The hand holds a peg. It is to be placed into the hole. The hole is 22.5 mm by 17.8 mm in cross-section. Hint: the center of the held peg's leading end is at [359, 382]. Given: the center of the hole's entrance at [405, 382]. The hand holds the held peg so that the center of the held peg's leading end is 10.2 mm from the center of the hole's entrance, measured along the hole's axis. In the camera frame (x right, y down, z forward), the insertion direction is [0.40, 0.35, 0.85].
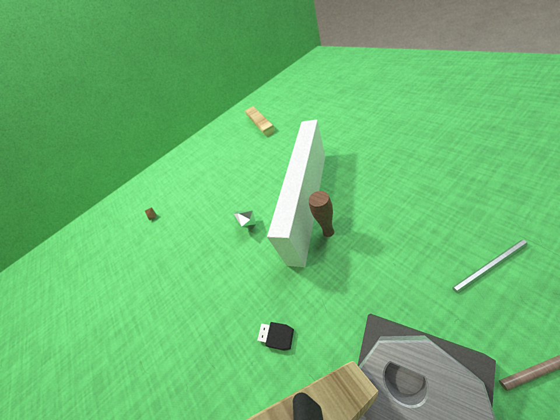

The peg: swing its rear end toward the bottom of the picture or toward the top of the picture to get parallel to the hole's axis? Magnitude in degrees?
1° up
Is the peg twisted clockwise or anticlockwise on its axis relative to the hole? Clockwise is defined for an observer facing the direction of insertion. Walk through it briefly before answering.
Across its leading end, its midline runs from [346, 366] to [373, 400]
Matched to the hole, that would run from [343, 373] to [377, 392]
So it's rolled about 27° clockwise
=> clockwise
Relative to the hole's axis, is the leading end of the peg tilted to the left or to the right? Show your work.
Leading end at [359, 382]
30 mm back along its center line: [338, 398]
If it were straight, that would be at [351, 399]
The difference has a component of 13.1 px to the left
At about 2.08 px/mm, that's 13.1 / 2.08 = 6.3 mm
Its rear end leans asin(6.3 / 30) = 12° that way, so its leading end points to the right
=> right
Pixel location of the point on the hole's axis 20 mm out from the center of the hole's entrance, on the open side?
[406, 392]
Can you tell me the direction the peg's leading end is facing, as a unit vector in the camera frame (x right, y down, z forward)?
[0.58, 0.29, 0.76]
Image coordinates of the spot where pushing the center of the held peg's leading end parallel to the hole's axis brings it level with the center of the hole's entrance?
[361, 378]
